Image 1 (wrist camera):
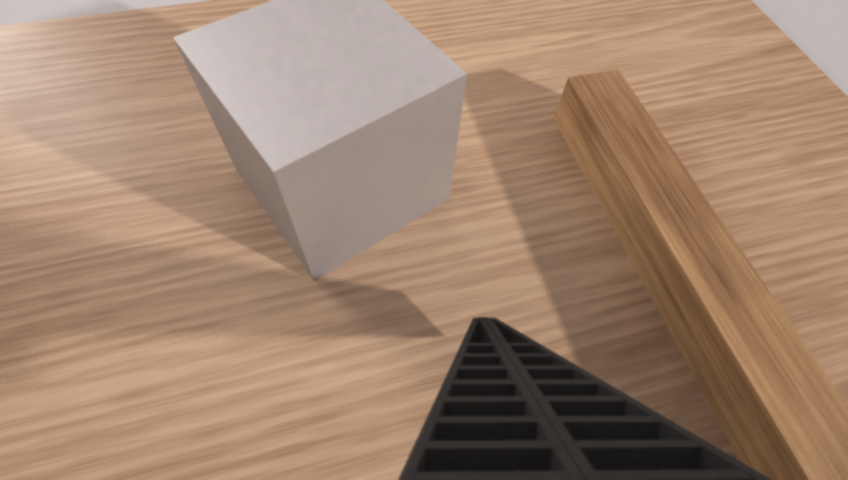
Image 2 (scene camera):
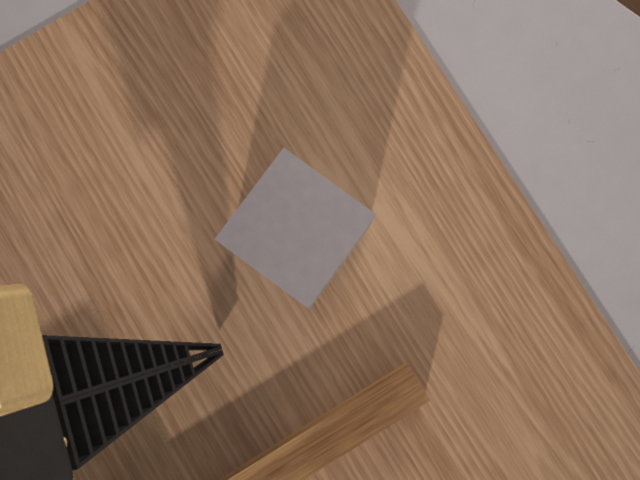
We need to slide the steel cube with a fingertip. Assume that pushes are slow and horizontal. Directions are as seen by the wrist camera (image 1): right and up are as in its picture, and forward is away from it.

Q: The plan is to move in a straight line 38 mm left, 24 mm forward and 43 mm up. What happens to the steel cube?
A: It slides along with almost no turn.

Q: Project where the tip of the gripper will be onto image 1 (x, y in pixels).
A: (366, 201)

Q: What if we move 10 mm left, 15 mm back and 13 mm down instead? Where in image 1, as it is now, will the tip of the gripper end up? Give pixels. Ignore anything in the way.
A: (454, 394)

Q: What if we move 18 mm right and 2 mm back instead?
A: (544, 335)

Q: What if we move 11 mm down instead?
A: (483, 369)

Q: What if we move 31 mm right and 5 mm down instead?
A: (584, 349)
